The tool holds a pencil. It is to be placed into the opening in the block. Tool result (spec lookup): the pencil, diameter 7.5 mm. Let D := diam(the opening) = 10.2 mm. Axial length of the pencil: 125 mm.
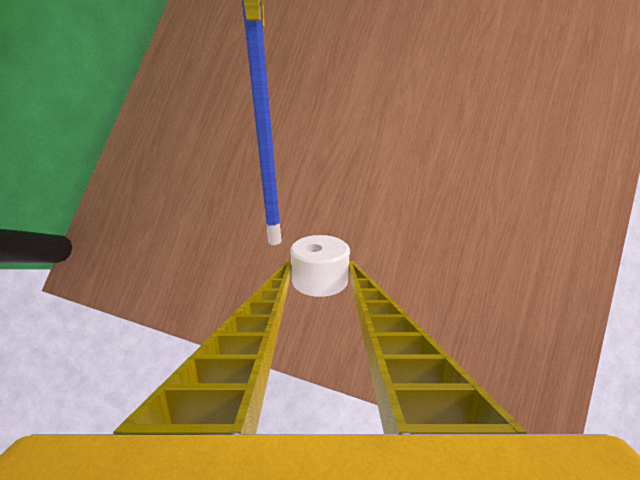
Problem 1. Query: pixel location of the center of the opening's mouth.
(313, 247)
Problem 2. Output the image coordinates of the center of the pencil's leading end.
(275, 243)
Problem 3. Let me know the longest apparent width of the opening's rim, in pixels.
17 px
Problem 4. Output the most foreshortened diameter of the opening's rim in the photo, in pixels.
8 px
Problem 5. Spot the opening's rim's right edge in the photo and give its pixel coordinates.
(322, 247)
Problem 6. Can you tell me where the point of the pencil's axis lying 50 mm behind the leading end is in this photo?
(266, 154)
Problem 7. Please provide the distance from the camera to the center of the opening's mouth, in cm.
16.4 cm
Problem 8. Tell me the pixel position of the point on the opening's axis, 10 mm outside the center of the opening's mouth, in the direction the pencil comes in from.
(313, 232)
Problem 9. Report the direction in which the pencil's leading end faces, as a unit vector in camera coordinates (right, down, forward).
[0.02, 0.90, 0.43]
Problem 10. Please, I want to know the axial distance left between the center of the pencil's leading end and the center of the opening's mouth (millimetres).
3 mm
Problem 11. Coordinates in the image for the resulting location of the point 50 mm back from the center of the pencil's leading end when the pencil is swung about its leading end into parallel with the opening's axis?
(268, 154)
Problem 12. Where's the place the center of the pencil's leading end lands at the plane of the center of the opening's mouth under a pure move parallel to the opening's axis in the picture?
(275, 248)
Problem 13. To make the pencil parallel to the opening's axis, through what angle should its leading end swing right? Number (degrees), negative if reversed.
-1.1
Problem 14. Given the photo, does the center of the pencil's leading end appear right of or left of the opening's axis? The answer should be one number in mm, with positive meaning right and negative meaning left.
-23
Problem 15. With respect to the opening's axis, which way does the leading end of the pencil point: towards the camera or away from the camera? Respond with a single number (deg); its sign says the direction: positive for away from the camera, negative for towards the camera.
-0.6
